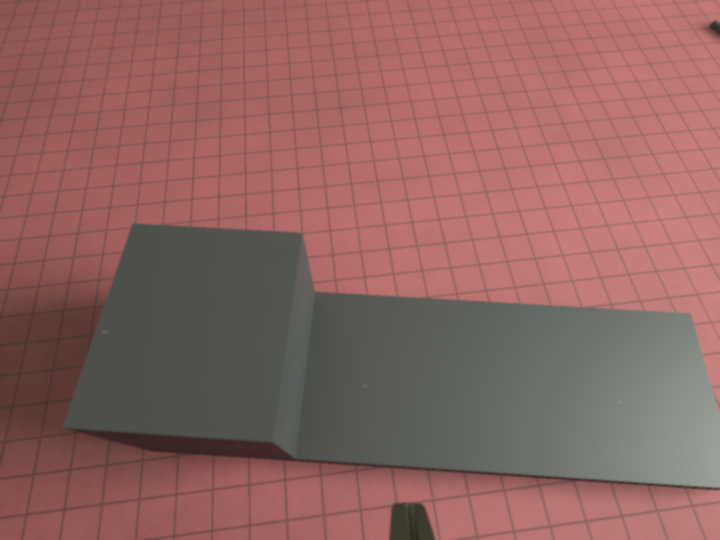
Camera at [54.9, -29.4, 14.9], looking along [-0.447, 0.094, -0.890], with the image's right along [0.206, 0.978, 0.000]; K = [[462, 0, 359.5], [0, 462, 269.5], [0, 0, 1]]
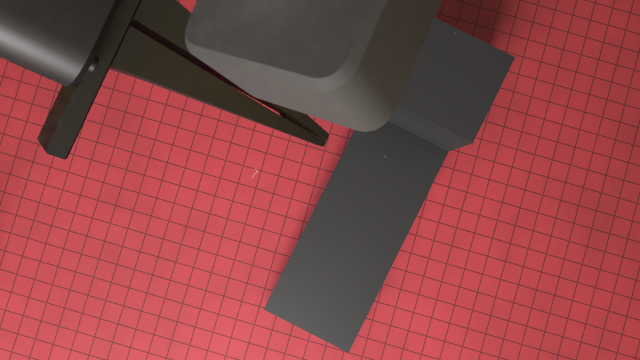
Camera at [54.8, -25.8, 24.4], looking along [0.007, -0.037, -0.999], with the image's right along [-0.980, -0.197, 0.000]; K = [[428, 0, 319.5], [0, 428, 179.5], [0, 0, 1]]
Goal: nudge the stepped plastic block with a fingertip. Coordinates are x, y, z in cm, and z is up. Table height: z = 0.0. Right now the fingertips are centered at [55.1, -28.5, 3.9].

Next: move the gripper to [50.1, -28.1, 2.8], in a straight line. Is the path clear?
Yes.
